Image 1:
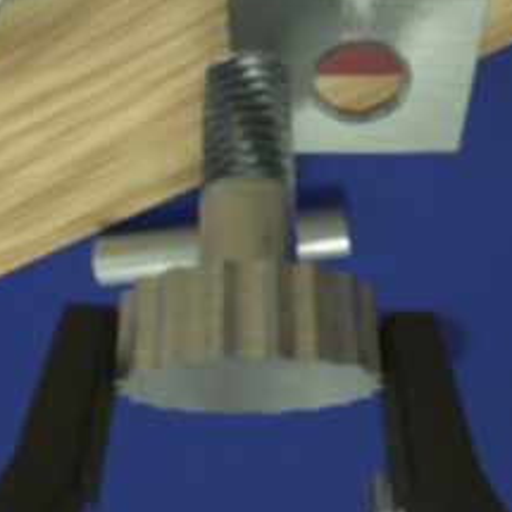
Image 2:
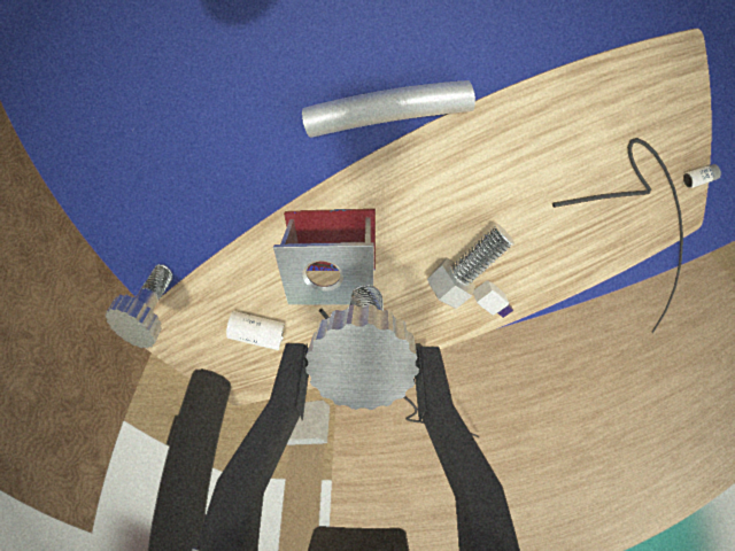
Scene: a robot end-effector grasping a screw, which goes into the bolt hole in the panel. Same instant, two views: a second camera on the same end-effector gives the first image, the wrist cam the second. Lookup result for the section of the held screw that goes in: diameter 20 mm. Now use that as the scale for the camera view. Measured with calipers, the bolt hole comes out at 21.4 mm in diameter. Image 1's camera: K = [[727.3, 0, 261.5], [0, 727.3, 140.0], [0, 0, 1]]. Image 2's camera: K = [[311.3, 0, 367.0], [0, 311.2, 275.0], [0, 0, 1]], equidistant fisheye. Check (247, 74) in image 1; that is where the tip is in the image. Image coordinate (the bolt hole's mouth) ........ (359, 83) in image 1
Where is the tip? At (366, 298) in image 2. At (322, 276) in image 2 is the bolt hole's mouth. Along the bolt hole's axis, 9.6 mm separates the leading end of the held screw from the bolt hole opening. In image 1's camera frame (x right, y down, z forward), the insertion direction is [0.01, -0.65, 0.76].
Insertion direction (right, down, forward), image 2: [0.01, -0.67, 0.75]
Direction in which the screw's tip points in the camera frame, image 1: [-0.02, -0.86, 0.50]
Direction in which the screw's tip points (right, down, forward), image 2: [0.03, -0.38, 0.92]
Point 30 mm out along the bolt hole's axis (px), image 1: (373, 167)
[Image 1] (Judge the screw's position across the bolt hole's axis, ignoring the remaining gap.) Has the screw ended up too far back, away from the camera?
No
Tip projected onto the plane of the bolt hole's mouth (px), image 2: (366, 287)
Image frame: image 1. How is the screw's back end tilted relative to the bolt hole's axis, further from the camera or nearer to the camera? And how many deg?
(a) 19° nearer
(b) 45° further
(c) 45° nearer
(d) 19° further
d
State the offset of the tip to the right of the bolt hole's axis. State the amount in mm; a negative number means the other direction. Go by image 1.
-26.1
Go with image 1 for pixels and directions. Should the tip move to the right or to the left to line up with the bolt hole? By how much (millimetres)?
26.1 mm right
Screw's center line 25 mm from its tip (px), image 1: (247, 172)
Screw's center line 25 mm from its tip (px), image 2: (365, 319)
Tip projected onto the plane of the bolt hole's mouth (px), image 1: (248, 51)
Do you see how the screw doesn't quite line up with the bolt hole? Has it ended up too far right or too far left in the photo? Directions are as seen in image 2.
It's ended up too far right.
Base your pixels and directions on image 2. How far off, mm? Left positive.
-28.0 mm
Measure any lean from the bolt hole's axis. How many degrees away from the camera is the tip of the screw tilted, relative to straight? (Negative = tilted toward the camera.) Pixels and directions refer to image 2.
19°
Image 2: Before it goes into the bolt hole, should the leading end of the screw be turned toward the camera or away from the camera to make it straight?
toward
